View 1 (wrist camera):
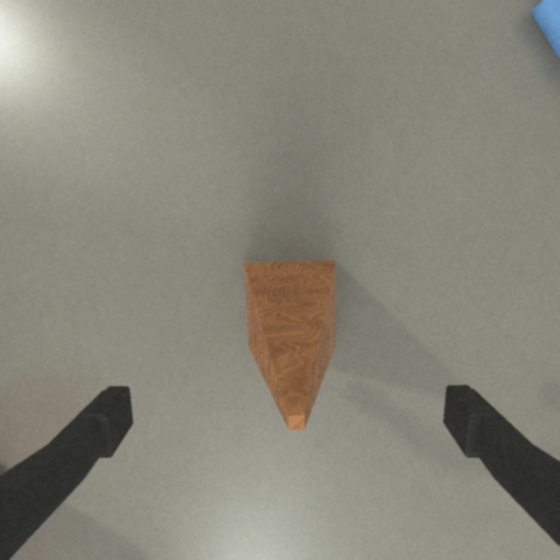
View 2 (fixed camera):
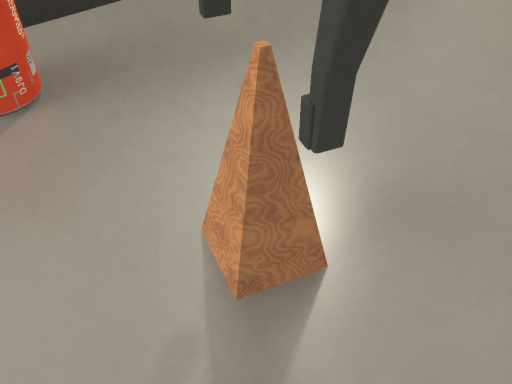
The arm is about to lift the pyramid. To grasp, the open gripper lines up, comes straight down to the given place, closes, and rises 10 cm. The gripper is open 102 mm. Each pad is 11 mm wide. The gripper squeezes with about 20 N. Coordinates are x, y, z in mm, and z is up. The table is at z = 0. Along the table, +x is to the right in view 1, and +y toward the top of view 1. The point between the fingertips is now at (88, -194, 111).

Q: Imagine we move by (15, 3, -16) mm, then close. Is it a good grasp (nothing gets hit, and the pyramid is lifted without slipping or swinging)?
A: Yes

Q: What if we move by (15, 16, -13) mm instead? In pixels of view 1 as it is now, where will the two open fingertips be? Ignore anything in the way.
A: (184, 344) and (478, 342)

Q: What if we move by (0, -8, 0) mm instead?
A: (134, 427) and (441, 426)
